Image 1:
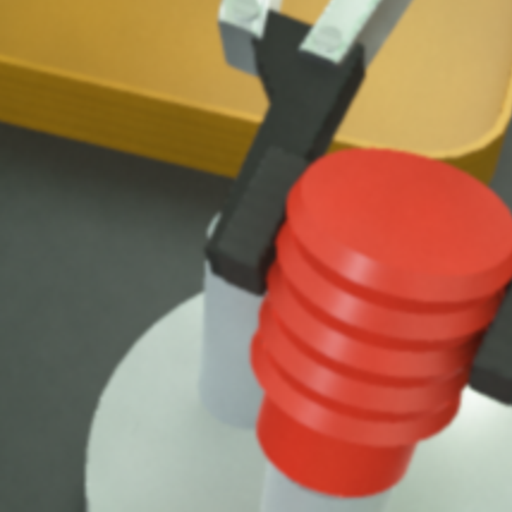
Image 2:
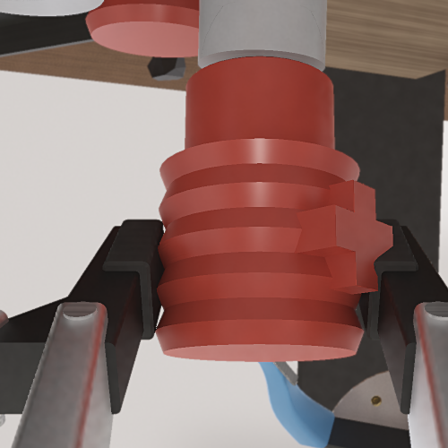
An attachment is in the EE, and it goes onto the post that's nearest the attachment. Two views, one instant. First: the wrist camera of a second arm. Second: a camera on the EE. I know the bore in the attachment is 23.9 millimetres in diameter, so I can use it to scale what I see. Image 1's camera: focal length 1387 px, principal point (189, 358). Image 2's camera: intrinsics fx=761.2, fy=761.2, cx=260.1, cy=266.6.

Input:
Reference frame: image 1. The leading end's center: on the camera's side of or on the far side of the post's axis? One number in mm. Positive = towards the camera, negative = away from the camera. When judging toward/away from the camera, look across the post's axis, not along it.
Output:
2.2
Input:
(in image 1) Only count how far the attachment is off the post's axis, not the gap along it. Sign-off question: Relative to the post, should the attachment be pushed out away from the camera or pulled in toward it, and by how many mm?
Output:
Out away from the camera, 2.2 mm
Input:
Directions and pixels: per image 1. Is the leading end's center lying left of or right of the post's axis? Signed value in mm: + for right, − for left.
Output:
-0.8
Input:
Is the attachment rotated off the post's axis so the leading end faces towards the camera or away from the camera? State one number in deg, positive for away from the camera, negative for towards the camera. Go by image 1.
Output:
-12
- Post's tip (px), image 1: (336, 445)
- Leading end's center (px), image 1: (332, 441)
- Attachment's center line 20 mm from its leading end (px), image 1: (361, 354)
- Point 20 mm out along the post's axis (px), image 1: (351, 375)
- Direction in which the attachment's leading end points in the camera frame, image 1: [-0.17, 0.75, 0.63]
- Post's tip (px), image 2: (261, 66)
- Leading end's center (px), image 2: (259, 90)
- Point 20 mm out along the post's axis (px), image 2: (258, 175)
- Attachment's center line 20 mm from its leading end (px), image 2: (259, 192)
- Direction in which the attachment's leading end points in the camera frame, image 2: [0.00, -0.98, 0.20]
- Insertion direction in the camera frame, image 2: [0.03, -1.00, -0.03]
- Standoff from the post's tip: 3.9 mm
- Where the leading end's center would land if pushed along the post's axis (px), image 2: (260, 69)
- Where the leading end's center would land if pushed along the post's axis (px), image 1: (330, 454)
